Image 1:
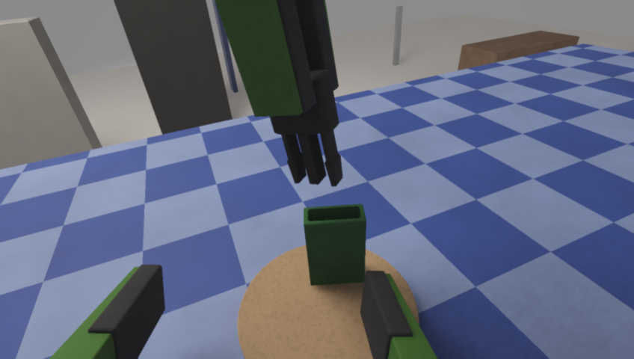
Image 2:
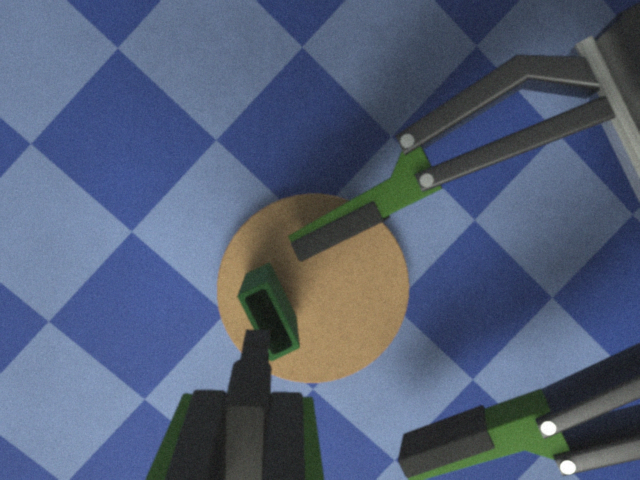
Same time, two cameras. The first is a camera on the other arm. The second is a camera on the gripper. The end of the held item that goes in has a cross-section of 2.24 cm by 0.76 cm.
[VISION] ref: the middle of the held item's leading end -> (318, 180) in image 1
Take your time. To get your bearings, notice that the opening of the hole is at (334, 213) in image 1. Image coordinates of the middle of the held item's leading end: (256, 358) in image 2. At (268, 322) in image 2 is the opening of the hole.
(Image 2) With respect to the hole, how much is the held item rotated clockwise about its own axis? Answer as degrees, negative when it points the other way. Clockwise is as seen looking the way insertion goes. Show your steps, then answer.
Across its tip, its midline runs from (244, 357) to (268, 358)
Matched to the hole, that would run from (246, 362) to (267, 353)
So it's rolled about 28° clockwise
Answer: +28
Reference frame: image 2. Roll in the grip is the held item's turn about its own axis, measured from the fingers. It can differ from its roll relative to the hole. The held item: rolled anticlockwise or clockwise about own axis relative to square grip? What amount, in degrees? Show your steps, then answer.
Across its tip, its midline runs from (244, 357) to (268, 358)
Square in the fingers, that would run from (244, 357) to (268, 358)
So it's rolled about 0°
Answer: 0 degrees
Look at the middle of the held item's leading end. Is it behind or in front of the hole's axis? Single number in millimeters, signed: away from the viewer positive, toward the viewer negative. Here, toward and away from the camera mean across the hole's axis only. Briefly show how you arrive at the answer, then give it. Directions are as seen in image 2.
Image 2: tip at (256, 358), hole at (268, 322)
Image 1: tip at (318, 180), hole at (334, 213)
Let g be the gap along the axis, d the offset away from image 2's camera, and s the offset to the right in image 2
s ≈ -2.6 mm
In image 2 it looks 11.6 mm out along the axis: 0.27 g + 0.96 d + 0.03 s = 11.6
In image 1 it looks 14.3 mm out along the axis: 0.76 g + 0.32 d - 0.56 s = 14.3
Solving: g = 13.4 mm, d = 8.4 mm
Answer: +8.4
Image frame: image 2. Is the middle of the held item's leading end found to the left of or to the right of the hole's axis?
Left
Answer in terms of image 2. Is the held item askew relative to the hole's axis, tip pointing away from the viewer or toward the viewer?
Toward
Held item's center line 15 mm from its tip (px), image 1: (310, 148)
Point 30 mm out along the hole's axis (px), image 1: (331, 153)
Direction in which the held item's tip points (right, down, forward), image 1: [0.21, 0.86, 0.47]
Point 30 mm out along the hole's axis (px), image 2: (266, 350)
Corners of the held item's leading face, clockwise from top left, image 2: (245, 329), (270, 330), (267, 386), (244, 385)
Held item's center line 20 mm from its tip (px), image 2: (252, 393)
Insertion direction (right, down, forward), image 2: [-0.09, -0.13, 0.99]
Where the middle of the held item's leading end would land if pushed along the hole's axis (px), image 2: (258, 345)
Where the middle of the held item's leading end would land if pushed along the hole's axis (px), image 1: (320, 204)
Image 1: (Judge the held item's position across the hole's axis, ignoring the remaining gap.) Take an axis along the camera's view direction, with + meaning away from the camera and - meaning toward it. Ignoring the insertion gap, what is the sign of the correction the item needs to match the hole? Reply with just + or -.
-
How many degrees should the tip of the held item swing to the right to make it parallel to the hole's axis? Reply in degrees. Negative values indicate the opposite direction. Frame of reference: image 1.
-8
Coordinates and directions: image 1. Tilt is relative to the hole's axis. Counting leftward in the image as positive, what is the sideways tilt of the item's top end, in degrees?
8°
